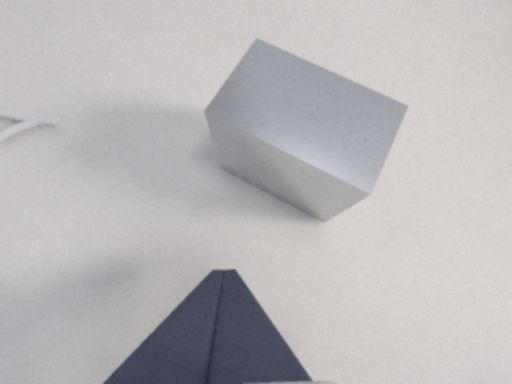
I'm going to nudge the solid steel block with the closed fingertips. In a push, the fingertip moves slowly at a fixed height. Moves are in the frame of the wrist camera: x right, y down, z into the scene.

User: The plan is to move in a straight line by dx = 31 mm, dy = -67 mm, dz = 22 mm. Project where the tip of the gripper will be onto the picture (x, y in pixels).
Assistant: (293, 121)

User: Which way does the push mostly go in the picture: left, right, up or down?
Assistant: up

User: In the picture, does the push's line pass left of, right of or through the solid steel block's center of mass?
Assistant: Left of it

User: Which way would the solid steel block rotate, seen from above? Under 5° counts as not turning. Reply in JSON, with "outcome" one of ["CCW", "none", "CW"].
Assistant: {"outcome": "CW"}
